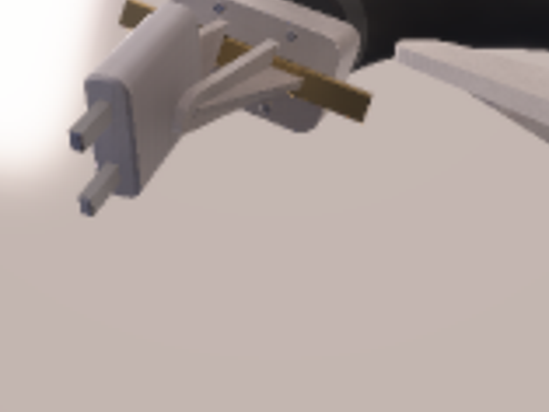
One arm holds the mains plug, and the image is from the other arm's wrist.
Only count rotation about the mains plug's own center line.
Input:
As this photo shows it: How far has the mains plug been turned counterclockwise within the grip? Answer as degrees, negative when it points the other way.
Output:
12
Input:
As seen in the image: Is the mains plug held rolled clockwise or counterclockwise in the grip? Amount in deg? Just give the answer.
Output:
12 degrees counterclockwise
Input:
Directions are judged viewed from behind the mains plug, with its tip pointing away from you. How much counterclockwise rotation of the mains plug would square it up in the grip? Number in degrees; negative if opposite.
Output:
12
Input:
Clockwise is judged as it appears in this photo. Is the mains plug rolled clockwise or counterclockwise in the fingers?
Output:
Counterclockwise
